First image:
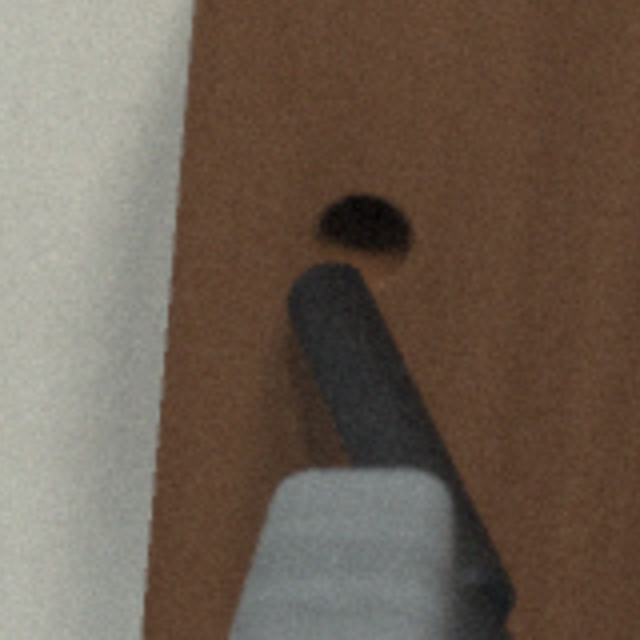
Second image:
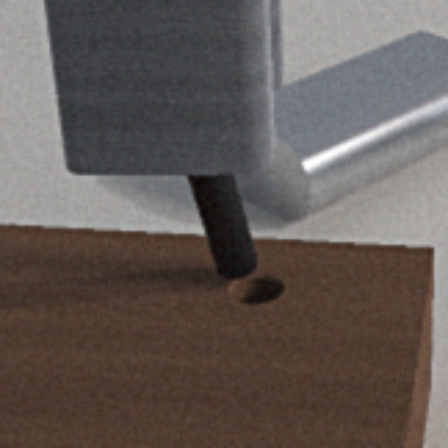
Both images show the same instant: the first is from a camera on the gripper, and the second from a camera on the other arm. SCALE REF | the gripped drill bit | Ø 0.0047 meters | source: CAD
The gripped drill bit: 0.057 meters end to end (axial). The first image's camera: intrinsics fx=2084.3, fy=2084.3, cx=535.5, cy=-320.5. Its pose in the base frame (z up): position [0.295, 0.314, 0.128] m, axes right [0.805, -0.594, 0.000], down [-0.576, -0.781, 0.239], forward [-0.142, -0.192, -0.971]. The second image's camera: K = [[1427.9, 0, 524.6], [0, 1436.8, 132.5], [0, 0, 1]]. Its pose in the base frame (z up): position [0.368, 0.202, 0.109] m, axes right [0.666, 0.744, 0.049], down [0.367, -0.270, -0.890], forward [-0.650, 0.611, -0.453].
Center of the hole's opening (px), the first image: (363, 242)
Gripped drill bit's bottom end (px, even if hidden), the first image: (324, 292)
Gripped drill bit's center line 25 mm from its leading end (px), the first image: (467, 609)
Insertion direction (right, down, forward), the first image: [0.00, -0.24, 0.97]
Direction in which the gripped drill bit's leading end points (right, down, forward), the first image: [-0.35, -0.33, 0.88]
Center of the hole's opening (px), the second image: (256, 288)
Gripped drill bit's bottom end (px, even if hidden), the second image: (237, 265)
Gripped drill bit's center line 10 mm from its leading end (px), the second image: (220, 209)
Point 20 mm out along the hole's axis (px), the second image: (249, 127)
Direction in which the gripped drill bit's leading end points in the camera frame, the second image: [0.03, 0.67, 0.75]
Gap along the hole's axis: 2 mm
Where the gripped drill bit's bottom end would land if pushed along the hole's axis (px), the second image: (238, 278)
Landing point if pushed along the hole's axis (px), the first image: (327, 276)
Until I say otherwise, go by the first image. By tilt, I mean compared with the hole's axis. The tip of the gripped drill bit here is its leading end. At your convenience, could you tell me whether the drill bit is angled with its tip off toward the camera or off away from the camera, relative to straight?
Toward
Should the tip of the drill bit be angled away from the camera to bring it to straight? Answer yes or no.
yes
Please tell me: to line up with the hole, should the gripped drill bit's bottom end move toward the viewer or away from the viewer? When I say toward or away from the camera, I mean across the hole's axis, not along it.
Toward
